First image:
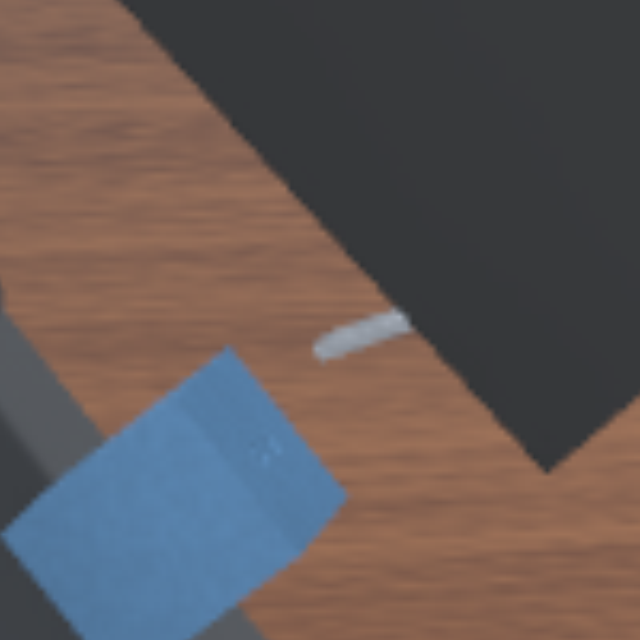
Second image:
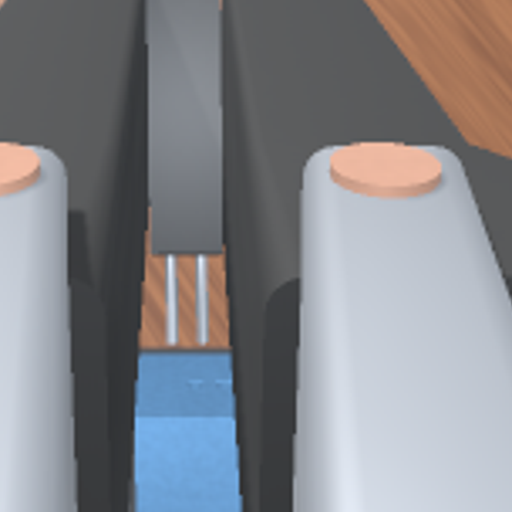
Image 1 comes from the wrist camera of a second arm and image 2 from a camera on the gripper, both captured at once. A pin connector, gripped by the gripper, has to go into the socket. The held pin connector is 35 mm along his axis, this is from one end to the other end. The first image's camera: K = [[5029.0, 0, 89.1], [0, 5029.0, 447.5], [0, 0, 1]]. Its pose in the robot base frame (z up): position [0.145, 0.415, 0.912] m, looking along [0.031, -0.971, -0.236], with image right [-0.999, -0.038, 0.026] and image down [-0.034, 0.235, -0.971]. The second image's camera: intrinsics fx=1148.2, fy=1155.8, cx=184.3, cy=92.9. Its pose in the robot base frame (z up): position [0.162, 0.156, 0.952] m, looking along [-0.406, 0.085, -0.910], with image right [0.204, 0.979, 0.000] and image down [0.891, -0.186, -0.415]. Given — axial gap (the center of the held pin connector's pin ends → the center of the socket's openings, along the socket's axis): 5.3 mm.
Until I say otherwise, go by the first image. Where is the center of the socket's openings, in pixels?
(263, 448)
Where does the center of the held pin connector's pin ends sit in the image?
(322, 348)
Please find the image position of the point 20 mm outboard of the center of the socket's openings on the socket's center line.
(563, 217)
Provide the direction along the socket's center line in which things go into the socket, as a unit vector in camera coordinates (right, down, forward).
[-0.74, 0.58, 0.33]
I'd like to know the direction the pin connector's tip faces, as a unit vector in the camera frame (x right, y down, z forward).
[-0.90, 0.32, 0.29]
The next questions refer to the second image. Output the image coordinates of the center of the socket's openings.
(209, 384)
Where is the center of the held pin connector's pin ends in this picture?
(187, 342)
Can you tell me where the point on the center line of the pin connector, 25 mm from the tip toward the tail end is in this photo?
(184, 43)
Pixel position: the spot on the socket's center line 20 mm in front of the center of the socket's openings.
(211, 167)
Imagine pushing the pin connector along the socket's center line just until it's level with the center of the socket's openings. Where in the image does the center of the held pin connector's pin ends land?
(187, 397)
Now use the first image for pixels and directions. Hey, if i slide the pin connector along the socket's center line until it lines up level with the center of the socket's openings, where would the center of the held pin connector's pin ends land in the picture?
(245, 407)
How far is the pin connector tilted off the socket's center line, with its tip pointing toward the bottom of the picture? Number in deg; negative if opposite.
-17.5
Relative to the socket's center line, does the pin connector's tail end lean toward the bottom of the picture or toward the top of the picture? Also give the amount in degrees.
Down, 17.5°
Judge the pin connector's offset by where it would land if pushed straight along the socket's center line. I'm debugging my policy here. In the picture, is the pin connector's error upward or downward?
Upward
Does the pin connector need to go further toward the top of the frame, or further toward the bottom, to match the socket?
Further toward the bottom
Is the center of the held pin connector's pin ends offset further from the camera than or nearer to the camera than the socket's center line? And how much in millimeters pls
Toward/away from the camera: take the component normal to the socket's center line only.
Further, 1.9 mm
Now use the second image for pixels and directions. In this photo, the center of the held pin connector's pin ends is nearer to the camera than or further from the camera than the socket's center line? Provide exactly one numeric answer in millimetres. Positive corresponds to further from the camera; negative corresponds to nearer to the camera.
-2.2
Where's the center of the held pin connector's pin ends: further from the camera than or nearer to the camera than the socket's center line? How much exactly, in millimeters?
Nearer, 2.2 mm
